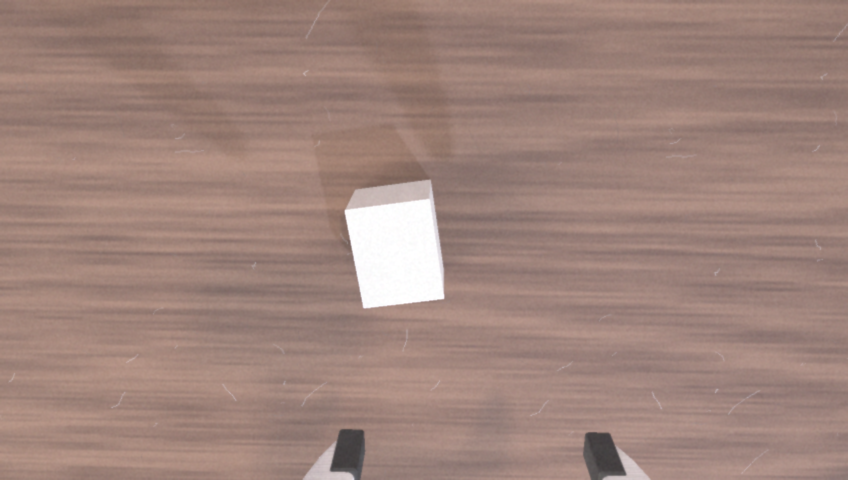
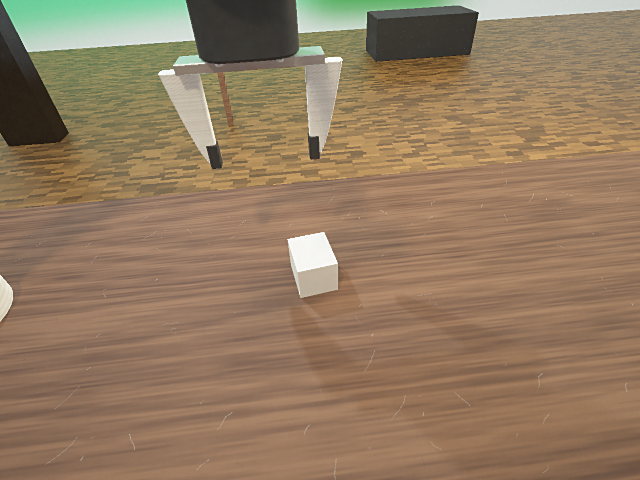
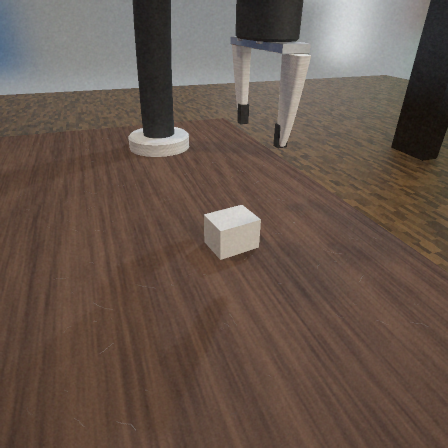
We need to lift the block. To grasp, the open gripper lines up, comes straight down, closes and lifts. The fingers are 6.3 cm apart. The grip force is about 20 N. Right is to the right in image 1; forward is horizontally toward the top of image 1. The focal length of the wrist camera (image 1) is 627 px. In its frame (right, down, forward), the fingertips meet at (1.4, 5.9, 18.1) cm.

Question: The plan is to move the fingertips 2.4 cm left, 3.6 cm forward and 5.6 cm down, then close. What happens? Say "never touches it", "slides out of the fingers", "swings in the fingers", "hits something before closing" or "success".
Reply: never touches it
